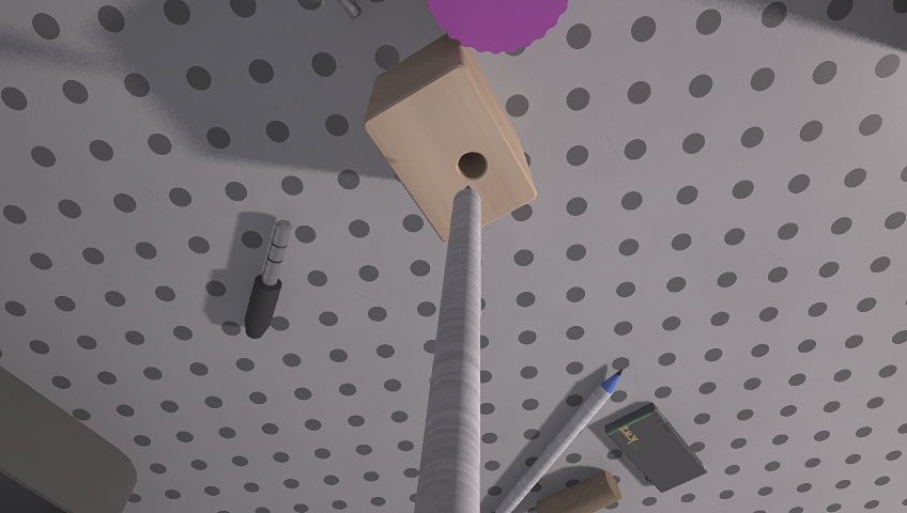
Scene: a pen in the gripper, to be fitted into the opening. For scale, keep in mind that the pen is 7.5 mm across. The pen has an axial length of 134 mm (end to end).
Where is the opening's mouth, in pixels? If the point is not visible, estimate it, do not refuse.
(472, 165)
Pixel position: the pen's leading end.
(468, 186)
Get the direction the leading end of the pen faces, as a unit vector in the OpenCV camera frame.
[0.04, -0.42, 0.91]
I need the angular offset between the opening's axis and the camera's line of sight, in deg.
24°
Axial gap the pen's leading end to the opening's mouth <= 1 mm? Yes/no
no
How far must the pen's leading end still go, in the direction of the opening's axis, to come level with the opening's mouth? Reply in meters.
0.0100 m
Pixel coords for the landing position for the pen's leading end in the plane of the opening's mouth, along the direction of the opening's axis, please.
(466, 172)
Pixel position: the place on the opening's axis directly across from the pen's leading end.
(473, 180)
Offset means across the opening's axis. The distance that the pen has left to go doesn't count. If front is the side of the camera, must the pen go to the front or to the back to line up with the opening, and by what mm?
To the front, 1.8 mm.
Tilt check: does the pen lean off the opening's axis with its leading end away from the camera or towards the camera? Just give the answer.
away
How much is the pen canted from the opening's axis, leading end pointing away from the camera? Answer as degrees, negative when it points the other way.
8
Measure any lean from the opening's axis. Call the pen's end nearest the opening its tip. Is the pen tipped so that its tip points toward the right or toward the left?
Its tip points toward the right.
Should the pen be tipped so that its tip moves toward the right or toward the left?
Its tip should move toward the left.
